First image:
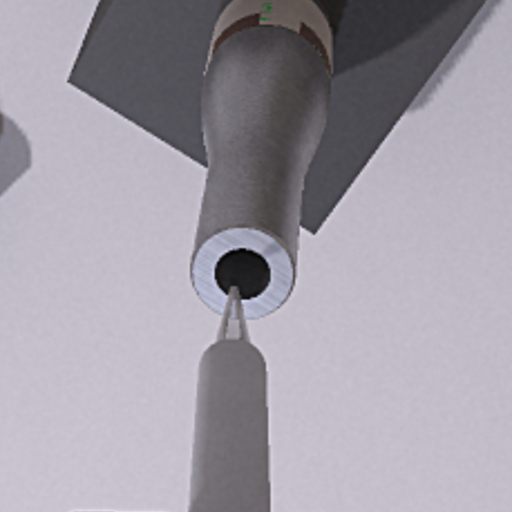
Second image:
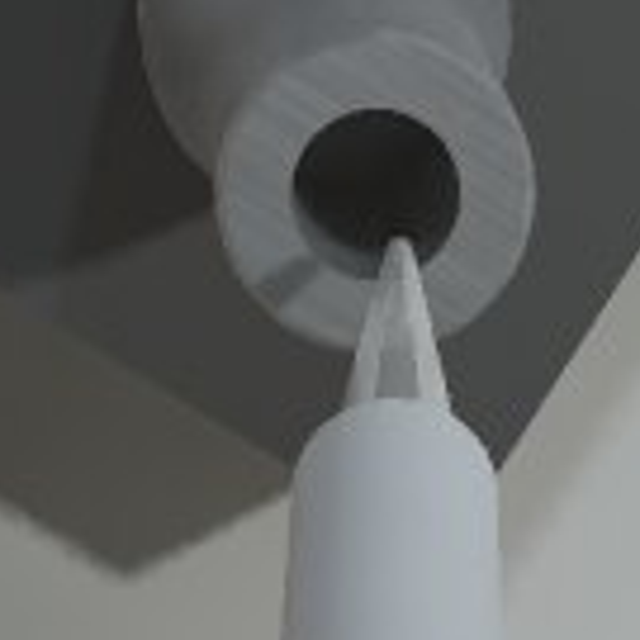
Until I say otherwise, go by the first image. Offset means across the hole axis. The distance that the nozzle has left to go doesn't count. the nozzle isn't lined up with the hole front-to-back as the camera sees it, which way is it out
forward, toward the camera
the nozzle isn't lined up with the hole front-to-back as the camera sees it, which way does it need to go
back, away from the camera
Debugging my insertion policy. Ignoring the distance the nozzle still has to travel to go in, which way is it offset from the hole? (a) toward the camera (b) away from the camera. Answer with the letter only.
a
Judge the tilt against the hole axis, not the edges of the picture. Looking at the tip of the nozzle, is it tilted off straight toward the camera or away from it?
Away
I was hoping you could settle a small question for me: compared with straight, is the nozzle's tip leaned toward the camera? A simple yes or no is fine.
No
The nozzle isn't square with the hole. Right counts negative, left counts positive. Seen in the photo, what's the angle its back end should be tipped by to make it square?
2.2°
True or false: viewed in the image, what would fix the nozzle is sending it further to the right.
True
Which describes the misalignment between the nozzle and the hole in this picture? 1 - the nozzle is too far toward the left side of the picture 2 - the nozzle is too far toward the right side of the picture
1
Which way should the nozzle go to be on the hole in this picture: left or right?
right
